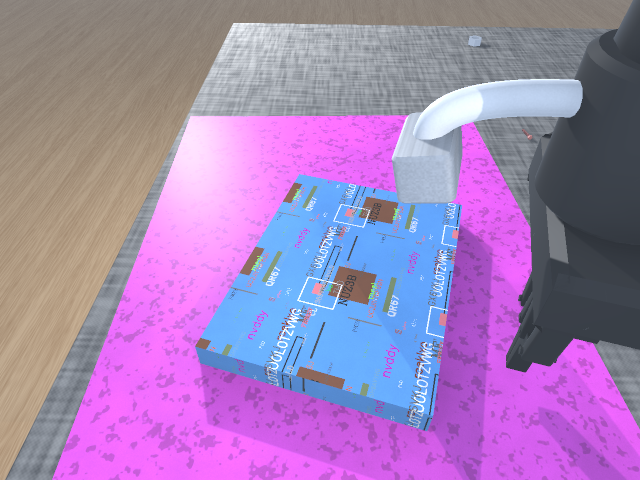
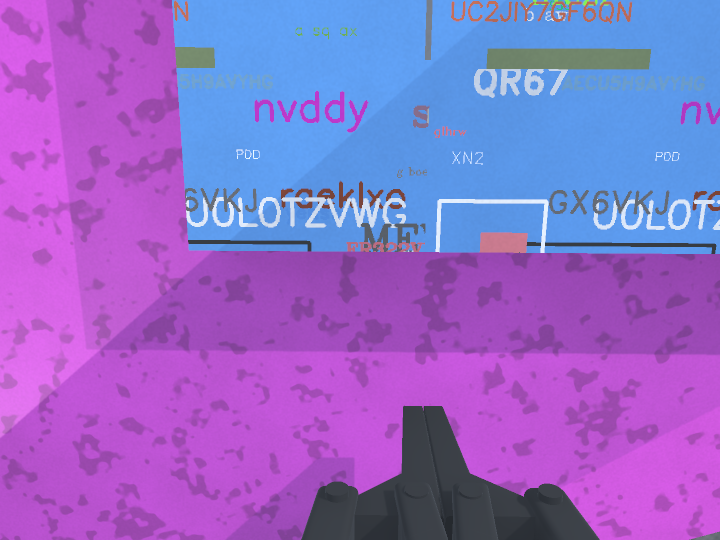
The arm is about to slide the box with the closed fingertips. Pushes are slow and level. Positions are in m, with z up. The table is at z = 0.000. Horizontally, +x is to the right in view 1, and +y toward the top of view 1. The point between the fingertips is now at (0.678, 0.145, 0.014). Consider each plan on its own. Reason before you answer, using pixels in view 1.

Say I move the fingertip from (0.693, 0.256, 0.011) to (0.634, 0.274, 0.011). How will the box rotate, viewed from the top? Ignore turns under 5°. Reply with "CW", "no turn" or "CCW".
Center of mass: (348, 273)
Path: (491, 248) to (417, 233)
Looking along the push, its line passes 0.063 m right of the center of mass.
Pushing on the right turns it counterclockwise.
Answer: CCW

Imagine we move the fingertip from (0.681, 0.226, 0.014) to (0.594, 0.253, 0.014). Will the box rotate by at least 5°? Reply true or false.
Center of mass: (348, 273)
Path: (487, 272) to (373, 247)
Looking along the push, its line passes 0.031 m right of the center of mass.
Pushing on the right turns it counterclockwise.
Answer: true
